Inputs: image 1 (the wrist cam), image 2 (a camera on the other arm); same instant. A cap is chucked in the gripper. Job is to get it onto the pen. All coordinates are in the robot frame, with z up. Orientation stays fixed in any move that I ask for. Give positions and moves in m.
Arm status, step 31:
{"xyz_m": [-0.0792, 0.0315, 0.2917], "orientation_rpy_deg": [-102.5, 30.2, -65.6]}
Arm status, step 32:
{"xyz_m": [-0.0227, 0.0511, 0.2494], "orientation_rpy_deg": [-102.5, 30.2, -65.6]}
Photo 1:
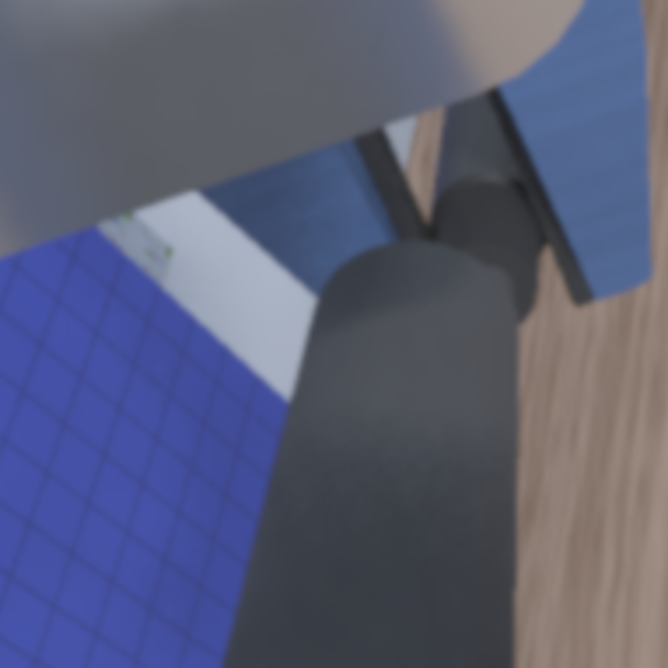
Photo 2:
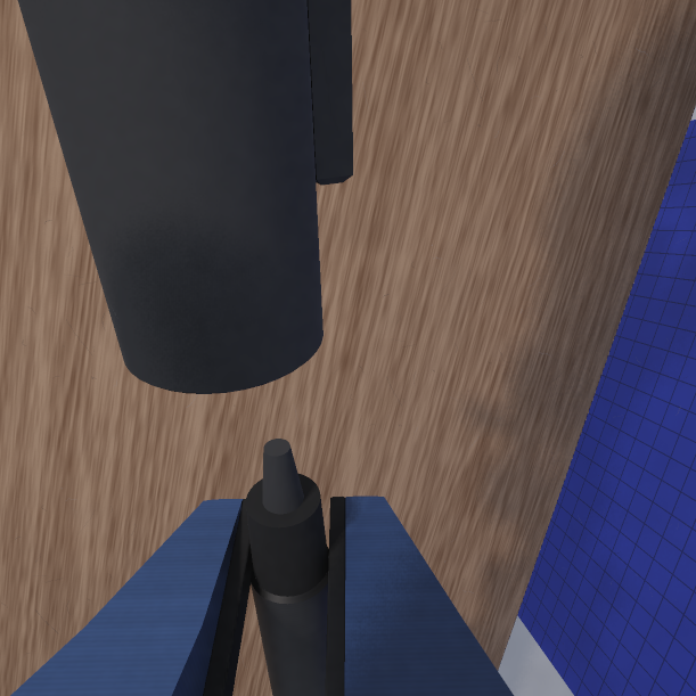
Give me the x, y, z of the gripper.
[-0.0227, 0.0511, 0.2494]
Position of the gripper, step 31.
[-0.0792, 0.0315, 0.2917]
